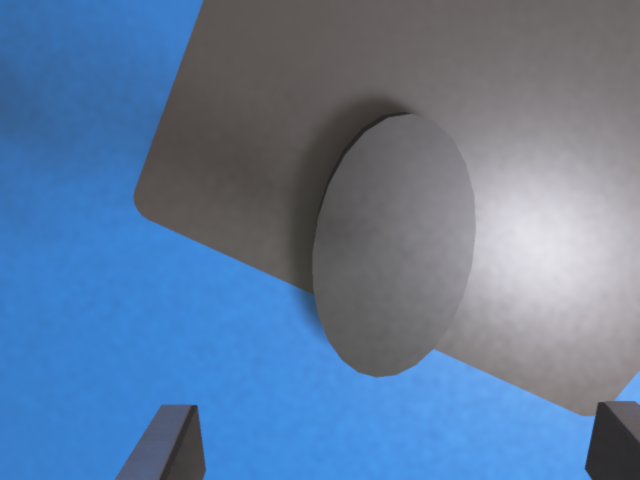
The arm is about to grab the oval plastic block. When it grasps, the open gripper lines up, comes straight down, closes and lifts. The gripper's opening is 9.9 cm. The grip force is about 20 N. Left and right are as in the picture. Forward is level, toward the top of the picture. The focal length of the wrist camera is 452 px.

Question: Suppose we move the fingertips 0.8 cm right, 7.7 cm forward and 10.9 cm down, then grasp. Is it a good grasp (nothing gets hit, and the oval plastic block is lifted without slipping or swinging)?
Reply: No

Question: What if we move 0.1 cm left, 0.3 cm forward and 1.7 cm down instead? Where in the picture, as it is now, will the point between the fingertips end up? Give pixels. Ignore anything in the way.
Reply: (383, 385)
